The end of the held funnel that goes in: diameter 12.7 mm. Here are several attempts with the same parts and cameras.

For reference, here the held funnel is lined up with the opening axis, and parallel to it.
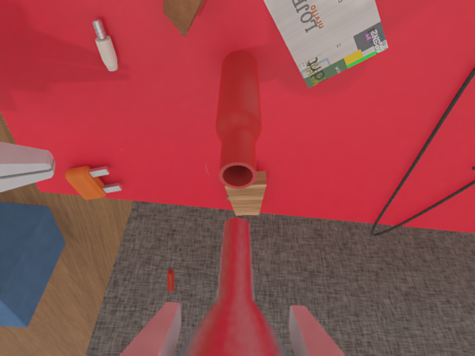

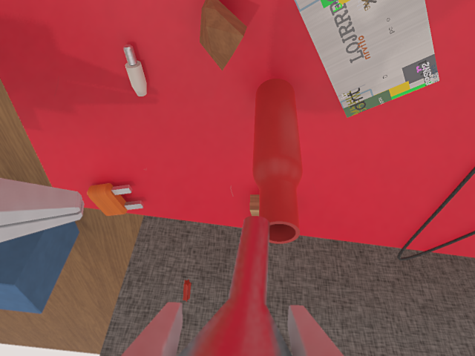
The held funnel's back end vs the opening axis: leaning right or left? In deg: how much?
5 degrees left
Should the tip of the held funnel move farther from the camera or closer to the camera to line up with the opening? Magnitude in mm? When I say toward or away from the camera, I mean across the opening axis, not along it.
12.6 mm farther

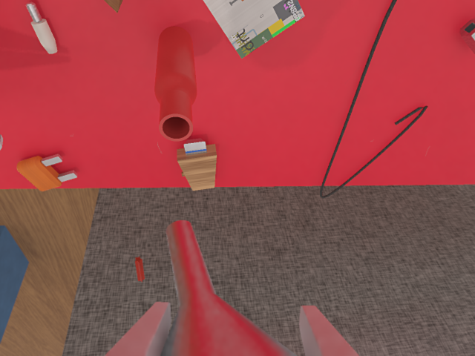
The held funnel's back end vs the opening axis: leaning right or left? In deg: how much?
11 degrees right
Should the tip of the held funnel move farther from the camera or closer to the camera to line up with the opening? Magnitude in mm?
4.5 mm closer

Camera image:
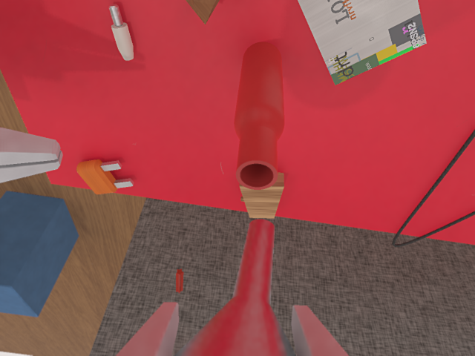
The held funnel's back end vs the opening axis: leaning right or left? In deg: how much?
5 degrees left
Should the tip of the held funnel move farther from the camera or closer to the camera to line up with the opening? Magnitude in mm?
10.3 mm closer

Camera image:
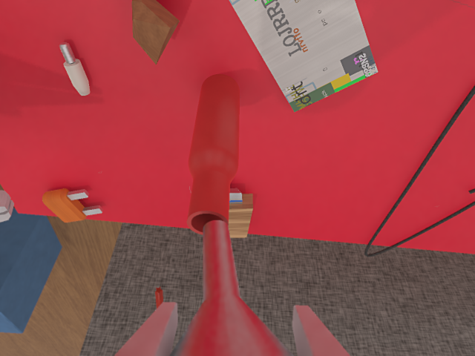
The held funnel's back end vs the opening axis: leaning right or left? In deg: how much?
7 degrees right
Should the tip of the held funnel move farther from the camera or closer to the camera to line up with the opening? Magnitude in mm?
2.5 mm farther

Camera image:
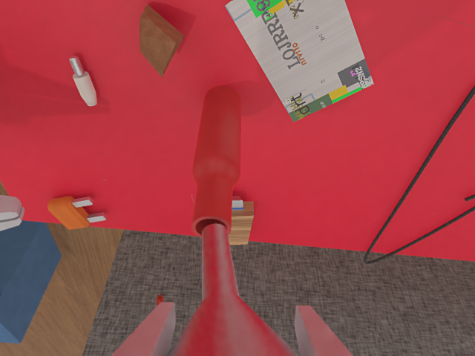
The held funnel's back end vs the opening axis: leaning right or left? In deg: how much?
7 degrees right
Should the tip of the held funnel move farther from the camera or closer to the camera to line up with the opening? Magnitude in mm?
5.7 mm farther

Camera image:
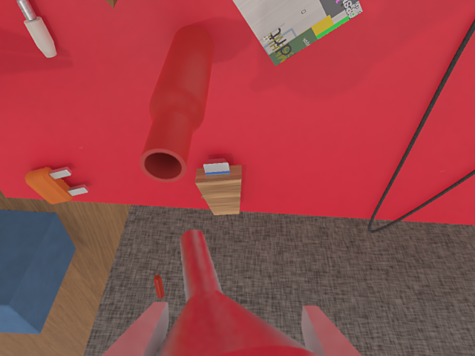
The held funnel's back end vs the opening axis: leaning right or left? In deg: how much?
12 degrees right
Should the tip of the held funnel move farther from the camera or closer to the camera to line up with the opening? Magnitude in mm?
26.4 mm closer
